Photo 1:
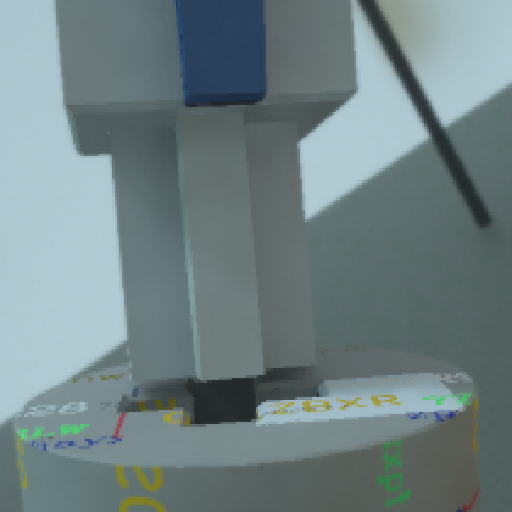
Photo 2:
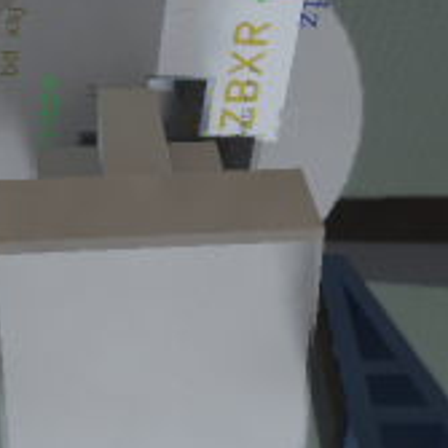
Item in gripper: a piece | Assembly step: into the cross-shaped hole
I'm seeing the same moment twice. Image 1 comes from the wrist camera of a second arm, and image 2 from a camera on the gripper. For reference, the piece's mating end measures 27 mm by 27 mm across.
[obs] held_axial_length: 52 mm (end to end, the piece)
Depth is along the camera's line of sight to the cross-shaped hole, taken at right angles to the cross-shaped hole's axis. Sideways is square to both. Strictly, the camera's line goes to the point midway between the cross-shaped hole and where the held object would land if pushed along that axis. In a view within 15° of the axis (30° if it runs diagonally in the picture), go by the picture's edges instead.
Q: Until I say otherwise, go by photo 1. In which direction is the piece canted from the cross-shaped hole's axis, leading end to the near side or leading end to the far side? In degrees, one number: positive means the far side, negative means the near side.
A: -8

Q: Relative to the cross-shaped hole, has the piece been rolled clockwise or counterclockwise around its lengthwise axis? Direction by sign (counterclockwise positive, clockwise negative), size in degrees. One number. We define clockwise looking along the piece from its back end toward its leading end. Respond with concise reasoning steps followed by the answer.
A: Across its leading end, its midline runs from [131, 379] to [310, 362]
Matched to the cross-shaped hole, that would run from [131, 378] to [312, 363]
So it's rolled about 7° counterclockwise
Answer: +7

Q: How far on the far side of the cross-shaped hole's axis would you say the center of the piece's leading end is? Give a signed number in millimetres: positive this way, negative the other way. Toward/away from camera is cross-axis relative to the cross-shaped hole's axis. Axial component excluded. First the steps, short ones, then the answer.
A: Photo 1: leading end at [222, 370], cross-shaped hole at [223, 395]
Photo 2: leading end at [126, 169], cross-shaped hole at [168, 163]
Let g be the gap along the axis, d the offset away from photo 1's camera, and s the offset to the right in photo 1
s ≈ 0.1 mm
In photo 1 it looks 3.6 mm out along the axis: 0.97 g + 0.24 d = 3.6
In photo 2 it looks -6.1 mm across the axis (right is positive): -0.87 d + 0.49 s = -6.1
Solving: g = 2.0 mm, d = 7.1 mm
Answer: +7.1
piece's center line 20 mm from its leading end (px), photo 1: [210, 236]
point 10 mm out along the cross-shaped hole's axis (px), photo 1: [217, 326]
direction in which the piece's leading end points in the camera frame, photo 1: [0.08, 1.00, 0.06]
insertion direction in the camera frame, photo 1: [0.07, 0.98, 0.19]
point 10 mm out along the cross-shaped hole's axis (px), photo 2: [184, 195]
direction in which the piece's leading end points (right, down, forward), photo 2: [-0.08, -0.56, 0.83]
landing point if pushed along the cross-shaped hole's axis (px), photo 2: [124, 163]
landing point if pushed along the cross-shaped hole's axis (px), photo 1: [223, 383]

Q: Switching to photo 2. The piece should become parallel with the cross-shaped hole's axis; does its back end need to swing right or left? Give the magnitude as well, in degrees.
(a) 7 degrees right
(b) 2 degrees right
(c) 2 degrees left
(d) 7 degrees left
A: a

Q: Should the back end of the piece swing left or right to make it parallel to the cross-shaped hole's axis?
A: right
